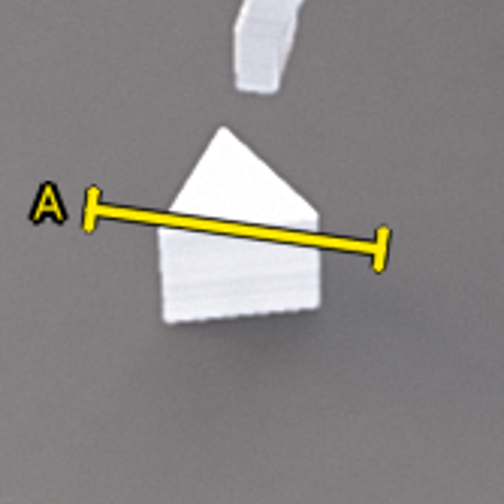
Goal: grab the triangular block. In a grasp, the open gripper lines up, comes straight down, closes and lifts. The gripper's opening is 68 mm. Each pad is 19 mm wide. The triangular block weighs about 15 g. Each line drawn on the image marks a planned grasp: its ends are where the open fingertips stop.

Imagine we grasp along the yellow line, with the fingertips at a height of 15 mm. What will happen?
It's held firmly, and lifts cleanly.
